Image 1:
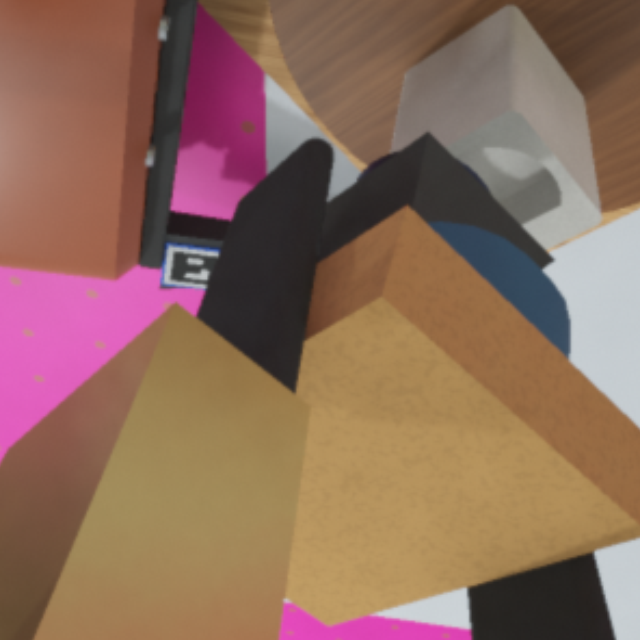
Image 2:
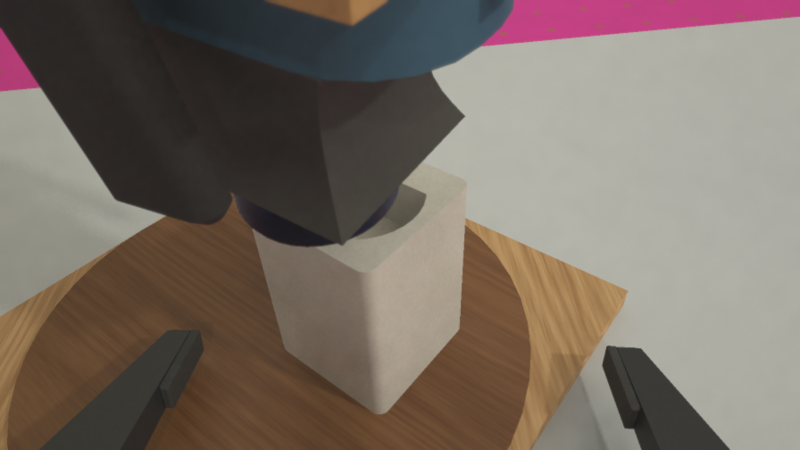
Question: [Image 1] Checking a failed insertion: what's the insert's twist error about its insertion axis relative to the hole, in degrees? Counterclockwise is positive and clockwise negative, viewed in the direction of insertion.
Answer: 5°

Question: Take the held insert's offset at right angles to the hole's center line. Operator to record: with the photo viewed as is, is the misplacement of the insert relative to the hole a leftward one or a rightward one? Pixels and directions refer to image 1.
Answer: Leftward

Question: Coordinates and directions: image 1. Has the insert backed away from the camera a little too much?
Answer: No

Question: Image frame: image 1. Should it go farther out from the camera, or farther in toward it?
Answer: Farther out from the camera, 8.0 mm.

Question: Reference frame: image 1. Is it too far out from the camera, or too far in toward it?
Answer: Too far in toward the camera, 8.0 mm.

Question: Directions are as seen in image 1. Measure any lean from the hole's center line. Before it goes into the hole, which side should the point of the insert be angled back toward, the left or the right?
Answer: It should be angled back toward the left.
